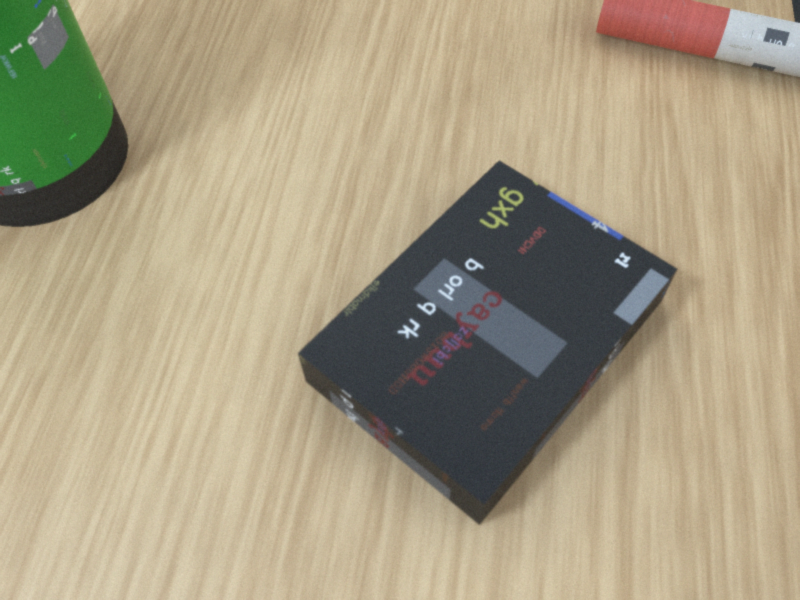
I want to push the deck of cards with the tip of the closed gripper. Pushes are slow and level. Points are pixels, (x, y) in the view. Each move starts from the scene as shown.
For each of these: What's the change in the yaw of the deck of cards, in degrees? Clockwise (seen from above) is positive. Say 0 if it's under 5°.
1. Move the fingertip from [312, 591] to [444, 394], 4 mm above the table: 0
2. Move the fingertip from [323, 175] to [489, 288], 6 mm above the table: 14
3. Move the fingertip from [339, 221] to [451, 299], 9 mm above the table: 0
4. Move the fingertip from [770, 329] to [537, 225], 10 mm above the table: -37
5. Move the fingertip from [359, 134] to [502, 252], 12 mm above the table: 16
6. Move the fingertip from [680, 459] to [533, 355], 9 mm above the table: 0
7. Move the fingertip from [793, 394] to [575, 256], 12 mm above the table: -25
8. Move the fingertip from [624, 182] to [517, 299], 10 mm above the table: 0
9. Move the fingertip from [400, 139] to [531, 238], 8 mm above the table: 22
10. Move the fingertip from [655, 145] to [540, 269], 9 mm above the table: 0
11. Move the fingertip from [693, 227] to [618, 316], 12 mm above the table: 12
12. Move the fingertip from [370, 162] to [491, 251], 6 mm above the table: 14
